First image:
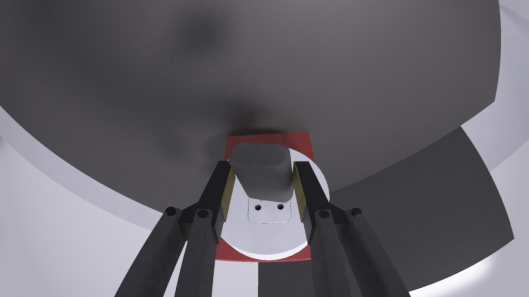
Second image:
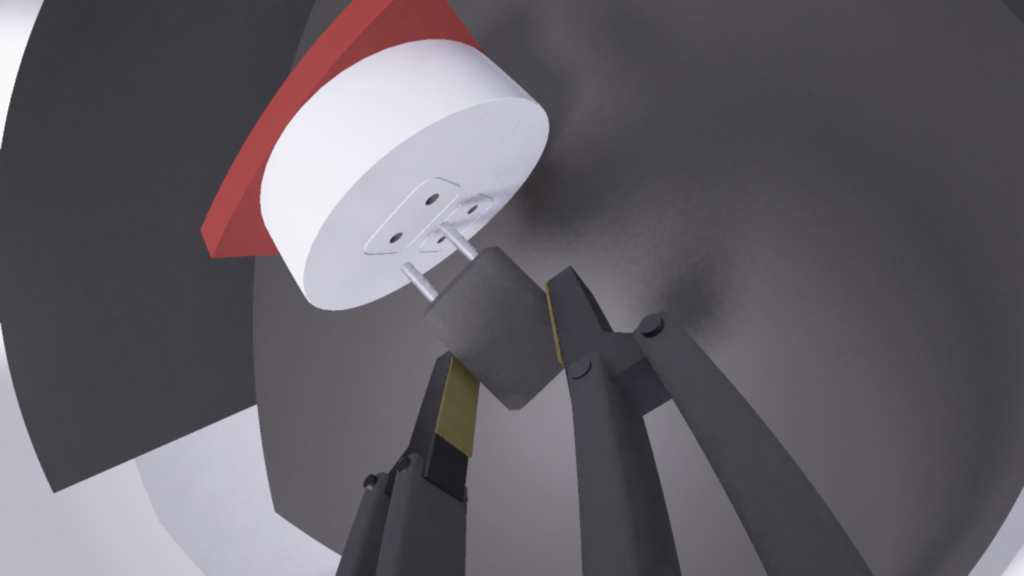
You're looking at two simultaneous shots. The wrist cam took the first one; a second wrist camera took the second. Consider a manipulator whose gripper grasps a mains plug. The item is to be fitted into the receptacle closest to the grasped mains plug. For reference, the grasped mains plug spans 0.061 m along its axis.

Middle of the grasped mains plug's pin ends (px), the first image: (273, 200)
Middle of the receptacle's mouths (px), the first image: (269, 207)
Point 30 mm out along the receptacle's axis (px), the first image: (266, 190)
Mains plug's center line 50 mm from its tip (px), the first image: (261, 165)
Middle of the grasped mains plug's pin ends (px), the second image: (423, 245)
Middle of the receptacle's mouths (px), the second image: (413, 218)
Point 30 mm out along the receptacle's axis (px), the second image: (467, 286)
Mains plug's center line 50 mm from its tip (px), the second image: (527, 351)
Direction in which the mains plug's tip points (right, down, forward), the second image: [-0.70, -0.70, 0.10]
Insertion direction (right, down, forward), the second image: [-0.63, -0.77, 0.08]
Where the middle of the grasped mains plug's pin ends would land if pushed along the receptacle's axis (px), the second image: (409, 226)
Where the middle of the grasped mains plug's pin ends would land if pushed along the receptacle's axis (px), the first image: (273, 204)

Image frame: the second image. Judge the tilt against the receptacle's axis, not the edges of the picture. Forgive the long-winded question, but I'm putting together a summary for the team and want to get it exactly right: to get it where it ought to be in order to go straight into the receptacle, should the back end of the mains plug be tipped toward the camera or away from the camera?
Away

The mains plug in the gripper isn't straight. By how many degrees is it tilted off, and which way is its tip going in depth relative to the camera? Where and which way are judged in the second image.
1.7°, tip away from the camera

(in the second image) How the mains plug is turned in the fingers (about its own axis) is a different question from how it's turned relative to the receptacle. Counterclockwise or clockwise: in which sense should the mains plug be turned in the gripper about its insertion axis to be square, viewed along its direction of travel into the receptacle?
Counterclockwise

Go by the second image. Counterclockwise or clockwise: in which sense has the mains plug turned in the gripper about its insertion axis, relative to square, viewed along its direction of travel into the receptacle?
Clockwise

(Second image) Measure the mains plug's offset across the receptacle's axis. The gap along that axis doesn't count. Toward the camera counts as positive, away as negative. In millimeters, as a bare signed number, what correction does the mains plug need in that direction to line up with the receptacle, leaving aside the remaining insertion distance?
3

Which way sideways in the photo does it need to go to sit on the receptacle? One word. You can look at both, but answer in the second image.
right

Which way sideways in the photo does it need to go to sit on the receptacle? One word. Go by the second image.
right

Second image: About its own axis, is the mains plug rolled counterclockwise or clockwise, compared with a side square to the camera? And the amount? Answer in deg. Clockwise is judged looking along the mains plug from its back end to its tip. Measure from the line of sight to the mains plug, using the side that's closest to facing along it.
Counterclockwise, 7.0 deg

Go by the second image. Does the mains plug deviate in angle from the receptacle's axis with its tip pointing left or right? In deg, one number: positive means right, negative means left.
-5.5

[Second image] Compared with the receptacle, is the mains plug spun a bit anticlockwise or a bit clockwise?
clockwise

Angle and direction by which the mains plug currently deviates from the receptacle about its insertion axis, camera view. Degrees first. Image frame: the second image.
13.1° clockwise
